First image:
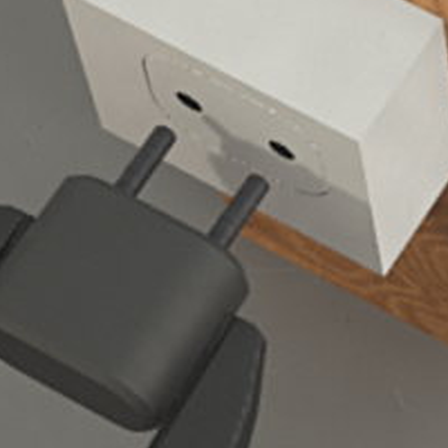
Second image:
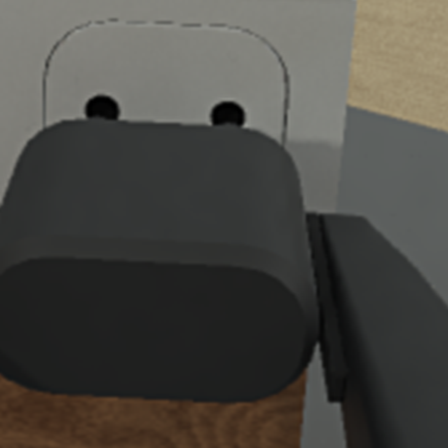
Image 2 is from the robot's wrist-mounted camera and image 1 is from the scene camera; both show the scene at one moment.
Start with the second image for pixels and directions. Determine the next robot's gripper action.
It's lined up and straight, so guide it straight in.
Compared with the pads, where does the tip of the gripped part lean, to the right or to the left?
Right
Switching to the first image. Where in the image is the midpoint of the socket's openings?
[235, 126]
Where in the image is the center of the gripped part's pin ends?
[214, 155]
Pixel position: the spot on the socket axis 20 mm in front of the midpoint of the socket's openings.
[170, 217]
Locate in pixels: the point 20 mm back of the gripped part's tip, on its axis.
[148, 247]
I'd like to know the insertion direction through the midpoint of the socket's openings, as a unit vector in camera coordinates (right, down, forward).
[0.50, -0.75, 0.44]
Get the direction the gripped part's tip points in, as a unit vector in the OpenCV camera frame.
[0.50, -0.75, 0.44]
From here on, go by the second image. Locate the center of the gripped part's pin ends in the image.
[163, 131]
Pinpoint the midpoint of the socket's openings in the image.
[165, 114]
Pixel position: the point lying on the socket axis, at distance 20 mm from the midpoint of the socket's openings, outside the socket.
[158, 178]
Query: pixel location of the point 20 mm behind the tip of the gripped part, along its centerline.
[156, 201]
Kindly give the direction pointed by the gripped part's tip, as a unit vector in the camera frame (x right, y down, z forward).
[0.03, -0.34, 0.94]
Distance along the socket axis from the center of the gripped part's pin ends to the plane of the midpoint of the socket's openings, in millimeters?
6.6 mm
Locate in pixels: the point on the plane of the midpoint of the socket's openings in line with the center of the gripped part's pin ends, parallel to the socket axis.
[165, 112]
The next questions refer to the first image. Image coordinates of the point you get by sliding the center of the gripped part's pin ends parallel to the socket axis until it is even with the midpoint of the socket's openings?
[235, 125]
